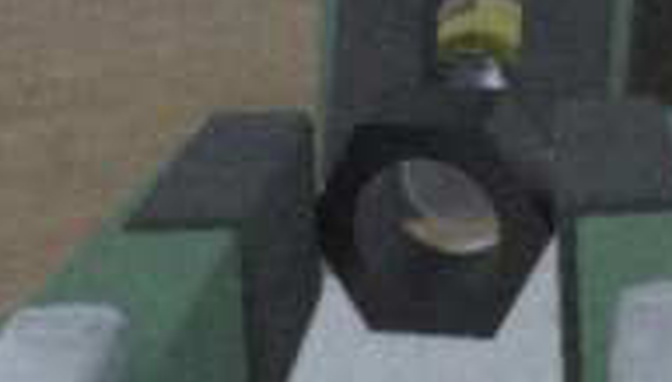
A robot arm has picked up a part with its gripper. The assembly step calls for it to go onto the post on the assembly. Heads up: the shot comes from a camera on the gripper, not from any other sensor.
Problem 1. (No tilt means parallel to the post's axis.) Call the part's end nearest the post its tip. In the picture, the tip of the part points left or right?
right
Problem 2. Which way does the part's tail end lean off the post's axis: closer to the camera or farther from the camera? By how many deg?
6° farther
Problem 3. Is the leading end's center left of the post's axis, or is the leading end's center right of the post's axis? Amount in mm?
0 mm
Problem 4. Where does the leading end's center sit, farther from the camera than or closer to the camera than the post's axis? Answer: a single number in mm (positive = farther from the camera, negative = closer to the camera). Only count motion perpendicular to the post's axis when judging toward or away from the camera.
-2
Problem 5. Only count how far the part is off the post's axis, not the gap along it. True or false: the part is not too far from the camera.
True
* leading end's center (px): (453, 185)
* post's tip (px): (461, 170)
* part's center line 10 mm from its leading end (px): (426, 230)
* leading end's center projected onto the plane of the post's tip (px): (460, 151)
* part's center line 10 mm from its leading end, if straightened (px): (446, 222)
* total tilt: 11°
